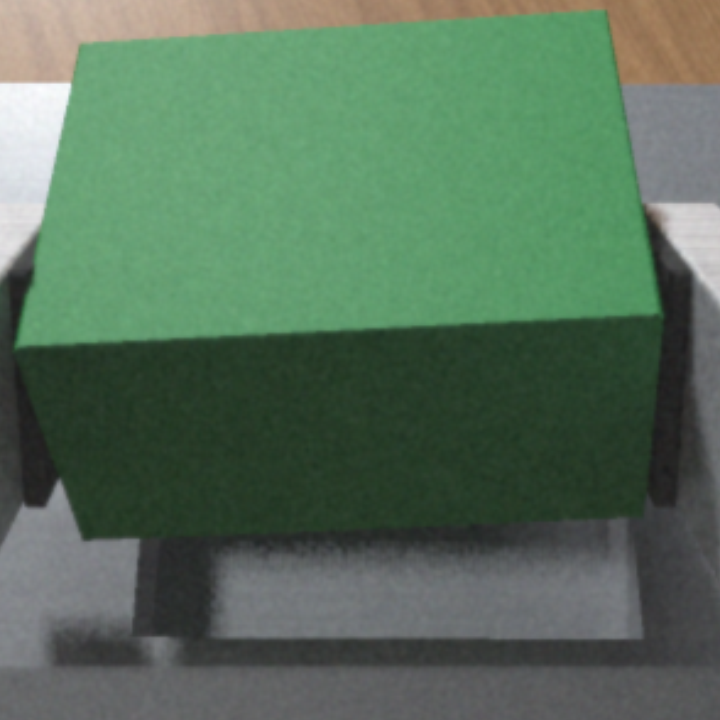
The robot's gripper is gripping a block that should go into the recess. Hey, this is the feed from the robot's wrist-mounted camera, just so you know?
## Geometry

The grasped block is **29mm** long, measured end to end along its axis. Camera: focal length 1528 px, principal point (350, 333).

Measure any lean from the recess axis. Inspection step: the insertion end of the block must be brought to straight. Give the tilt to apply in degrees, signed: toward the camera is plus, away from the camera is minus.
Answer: -12°
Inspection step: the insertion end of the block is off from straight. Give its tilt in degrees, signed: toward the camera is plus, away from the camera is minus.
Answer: 12°
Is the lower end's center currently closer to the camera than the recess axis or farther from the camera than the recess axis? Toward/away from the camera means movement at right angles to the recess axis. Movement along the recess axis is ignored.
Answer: Farther
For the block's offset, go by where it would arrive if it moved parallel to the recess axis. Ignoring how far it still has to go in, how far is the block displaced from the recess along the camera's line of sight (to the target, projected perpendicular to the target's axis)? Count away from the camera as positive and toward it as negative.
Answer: +2.3 mm
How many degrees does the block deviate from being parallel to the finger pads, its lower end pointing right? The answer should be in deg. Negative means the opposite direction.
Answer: 5
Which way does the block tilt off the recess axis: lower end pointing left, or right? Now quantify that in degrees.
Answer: 5° right
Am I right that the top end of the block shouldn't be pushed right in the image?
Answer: No
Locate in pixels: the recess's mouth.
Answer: (385, 454)
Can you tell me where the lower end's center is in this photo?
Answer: (360, 364)
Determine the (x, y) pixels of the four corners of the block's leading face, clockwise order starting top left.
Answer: (130, 238), (597, 212), (643, 519), (83, 543)
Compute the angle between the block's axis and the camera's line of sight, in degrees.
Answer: 42
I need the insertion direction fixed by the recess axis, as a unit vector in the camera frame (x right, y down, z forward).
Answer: [0.00, 0.52, 0.86]
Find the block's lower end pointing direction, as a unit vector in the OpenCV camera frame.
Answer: [0.08, 0.68, 0.73]
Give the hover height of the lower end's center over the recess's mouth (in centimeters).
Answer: 1.69
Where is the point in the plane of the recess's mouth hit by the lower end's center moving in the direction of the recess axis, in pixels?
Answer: (360, 436)
